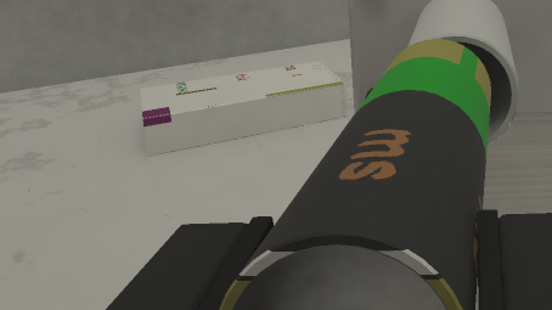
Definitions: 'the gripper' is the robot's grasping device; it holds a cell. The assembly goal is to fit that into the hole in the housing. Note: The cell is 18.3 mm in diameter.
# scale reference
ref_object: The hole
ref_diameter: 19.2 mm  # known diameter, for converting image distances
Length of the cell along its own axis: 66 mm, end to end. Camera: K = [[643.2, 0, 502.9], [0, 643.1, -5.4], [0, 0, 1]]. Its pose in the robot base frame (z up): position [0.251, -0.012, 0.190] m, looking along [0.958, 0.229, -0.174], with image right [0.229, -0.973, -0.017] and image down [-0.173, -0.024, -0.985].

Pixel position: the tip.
(437, 91)
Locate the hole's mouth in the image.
(456, 95)
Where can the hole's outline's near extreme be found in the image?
(463, 42)
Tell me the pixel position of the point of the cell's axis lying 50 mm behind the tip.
(381, 244)
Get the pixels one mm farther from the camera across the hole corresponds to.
5.5
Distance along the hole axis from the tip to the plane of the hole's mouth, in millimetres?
2 mm
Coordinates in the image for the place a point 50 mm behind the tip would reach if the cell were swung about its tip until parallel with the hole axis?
(408, 261)
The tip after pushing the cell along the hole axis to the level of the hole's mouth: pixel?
(438, 87)
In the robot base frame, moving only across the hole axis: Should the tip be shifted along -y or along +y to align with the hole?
-y
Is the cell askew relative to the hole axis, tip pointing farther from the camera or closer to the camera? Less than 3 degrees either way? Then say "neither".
neither
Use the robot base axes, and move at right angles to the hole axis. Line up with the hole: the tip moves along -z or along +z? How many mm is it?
-z, 1 mm
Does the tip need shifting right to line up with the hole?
Yes
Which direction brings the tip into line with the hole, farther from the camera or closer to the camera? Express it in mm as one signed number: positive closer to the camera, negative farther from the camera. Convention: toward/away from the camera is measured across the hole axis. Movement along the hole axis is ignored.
-1
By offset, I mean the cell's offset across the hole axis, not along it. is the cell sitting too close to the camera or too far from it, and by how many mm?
too close to the camera, 1 mm
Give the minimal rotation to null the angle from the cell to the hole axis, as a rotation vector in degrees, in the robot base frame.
[1, -2, 3]
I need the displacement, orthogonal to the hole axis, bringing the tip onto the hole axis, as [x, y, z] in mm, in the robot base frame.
[0.9, -3.0, -1.5]
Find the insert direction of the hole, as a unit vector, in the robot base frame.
[0.96, 0.27, 0.00]
